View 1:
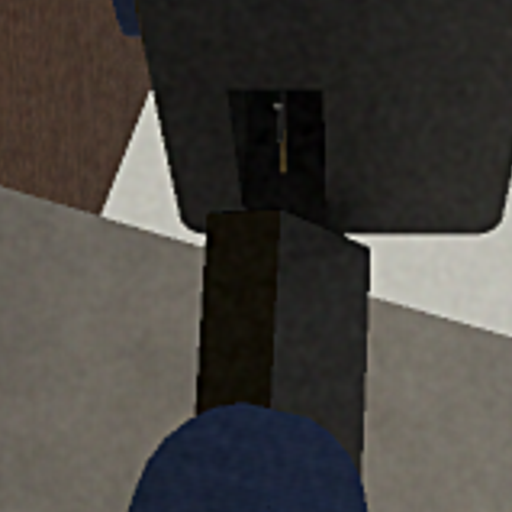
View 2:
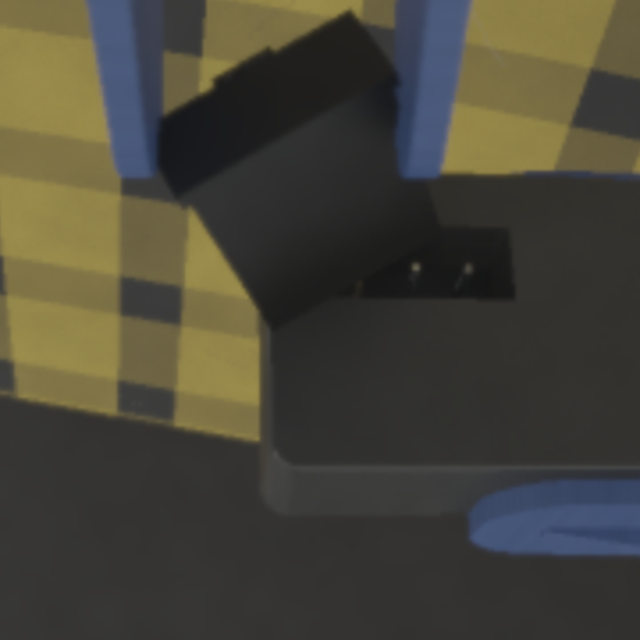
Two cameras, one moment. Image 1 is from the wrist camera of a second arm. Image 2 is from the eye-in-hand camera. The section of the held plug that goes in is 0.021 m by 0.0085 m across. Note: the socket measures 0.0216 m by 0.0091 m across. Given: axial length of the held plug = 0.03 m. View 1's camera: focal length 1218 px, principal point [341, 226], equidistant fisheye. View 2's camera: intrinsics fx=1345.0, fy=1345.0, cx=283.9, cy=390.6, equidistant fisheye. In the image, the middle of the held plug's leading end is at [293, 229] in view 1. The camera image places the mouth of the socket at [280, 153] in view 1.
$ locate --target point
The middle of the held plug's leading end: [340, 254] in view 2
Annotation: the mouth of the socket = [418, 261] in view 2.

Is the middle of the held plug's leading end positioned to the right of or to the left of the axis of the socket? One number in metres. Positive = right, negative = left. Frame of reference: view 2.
-0.0084

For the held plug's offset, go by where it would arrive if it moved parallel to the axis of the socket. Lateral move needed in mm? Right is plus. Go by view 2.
8.4 mm

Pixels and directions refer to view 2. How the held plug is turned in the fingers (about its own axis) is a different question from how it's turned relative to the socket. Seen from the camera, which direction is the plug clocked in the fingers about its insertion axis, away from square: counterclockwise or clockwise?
counterclockwise

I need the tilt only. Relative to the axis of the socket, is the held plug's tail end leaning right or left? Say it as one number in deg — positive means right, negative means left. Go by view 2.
-19

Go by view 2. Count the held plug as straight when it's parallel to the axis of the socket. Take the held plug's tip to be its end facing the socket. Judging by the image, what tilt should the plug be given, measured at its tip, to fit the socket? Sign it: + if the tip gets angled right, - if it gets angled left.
-19°

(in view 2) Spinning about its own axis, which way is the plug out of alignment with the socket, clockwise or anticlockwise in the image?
It's out anticlockwise.

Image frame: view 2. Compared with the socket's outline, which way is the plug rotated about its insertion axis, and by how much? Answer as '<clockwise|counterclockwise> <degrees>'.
counterclockwise 26

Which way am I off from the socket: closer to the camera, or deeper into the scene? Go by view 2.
Closer to the camera.

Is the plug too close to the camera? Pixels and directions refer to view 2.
Yes.
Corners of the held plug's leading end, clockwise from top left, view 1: [207, 211], [281, 206], [371, 246], [304, 249]
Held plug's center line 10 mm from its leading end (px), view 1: [288, 324]
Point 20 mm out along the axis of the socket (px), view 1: [274, 333]
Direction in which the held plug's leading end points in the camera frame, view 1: [0.04, -0.98, 0.20]
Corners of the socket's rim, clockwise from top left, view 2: [320, 223], [509, 227], [516, 300], [322, 297]
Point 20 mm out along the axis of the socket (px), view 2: [449, 171]
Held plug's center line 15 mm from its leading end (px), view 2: [305, 183]
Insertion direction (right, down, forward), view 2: [-0.07, 0.36, 0.93]
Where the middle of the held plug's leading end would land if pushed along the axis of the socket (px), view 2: [336, 269]
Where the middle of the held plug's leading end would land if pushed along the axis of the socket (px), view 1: [294, 200]
